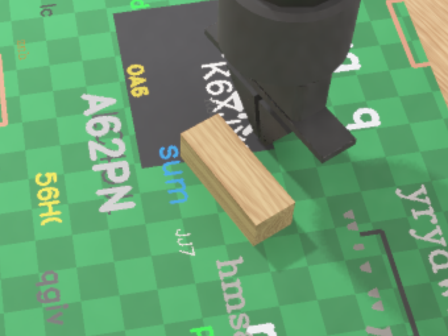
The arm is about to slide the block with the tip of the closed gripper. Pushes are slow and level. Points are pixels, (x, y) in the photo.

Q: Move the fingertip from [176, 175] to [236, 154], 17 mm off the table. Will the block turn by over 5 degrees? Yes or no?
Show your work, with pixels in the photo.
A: In the photo, it goes mostly right.
The center of mass is at [235, 178]. Projected to the push's height, it's at [235, 173].
The push's line passes above the center of mass.
Pushing right, above the center of mass, turns it clockwise.
Answer: Yes
